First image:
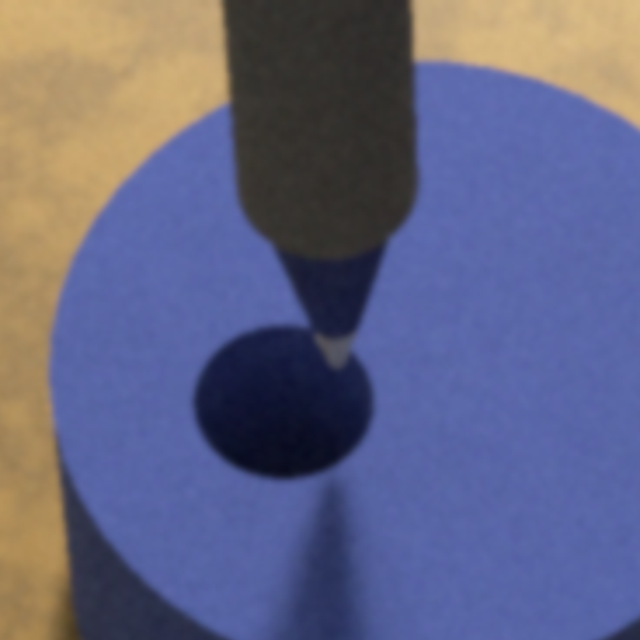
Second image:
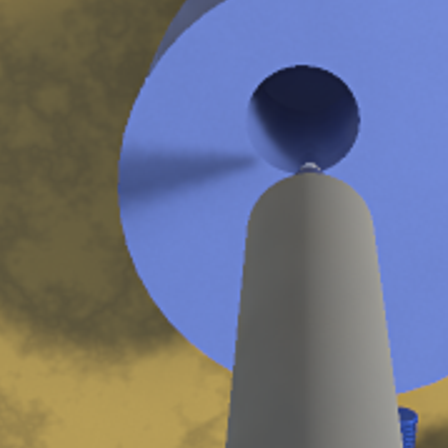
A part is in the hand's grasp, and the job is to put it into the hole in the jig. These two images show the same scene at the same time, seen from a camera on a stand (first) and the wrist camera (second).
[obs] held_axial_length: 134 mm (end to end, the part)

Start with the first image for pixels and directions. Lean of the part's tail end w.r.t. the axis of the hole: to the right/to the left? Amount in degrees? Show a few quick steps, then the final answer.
Leading end at (337, 360)
50 mm back along its center line: (318, 32)
If it were straight, that would be at (328, 43)
The difference has a component of 9.2 px to the left
At about 11.8 px/mm, that's 9.2 / 11.8 = 0.8 mm
Its tail end leans asin(0.8 / 50) = 1° that way, so its leading end points to the right
=> 1° left
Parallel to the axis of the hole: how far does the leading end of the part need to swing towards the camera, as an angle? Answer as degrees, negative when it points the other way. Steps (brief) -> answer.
Leading end at (337, 360)
50 mm back along its center line: (318, 32)
If it were straight, that would be at (328, 43)
The difference has a component of 11.1 px further from the camera
At about 9.83 px/mm, that's 11.1 / 9.83 = 1.1 mm
Its tail end leans asin(1.1 / 50) = 1° that way, so its leading end points nearer to the camera
=> -1
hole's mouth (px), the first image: (284, 401)
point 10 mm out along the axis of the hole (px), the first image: (281, 343)
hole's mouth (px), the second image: (302, 120)
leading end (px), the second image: (309, 168)
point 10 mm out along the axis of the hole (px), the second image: (301, 140)
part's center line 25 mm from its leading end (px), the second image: (310, 225)
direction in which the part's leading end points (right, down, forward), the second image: [-0.06, -0.22, 0.97]
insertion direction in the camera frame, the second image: [-0.04, -0.24, 0.97]
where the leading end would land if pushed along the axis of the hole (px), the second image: (309, 152)
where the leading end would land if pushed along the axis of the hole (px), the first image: (338, 402)
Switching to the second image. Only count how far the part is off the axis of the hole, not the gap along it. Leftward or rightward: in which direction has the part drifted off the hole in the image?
Rightward
